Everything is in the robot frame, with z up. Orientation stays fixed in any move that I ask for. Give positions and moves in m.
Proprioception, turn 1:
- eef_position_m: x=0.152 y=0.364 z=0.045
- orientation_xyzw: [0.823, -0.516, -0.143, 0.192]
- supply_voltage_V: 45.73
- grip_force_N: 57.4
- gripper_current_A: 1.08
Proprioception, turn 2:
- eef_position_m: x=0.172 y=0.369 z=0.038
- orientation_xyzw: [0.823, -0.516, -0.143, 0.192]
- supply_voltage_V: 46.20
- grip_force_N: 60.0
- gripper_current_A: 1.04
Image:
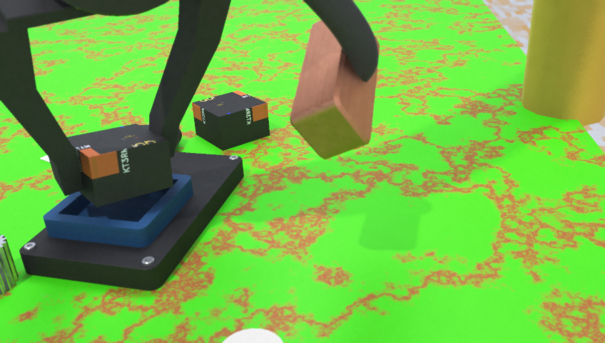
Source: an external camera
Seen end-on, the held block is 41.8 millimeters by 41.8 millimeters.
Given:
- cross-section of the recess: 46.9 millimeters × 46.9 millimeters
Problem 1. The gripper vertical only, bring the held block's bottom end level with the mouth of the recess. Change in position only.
x=0.000 y=0.000 z=-0.006
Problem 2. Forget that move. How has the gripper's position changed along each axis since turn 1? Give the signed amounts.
x=0.020 y=0.005 z=-0.007
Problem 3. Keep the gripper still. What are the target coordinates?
x=0.172 y=0.369 z=0.038
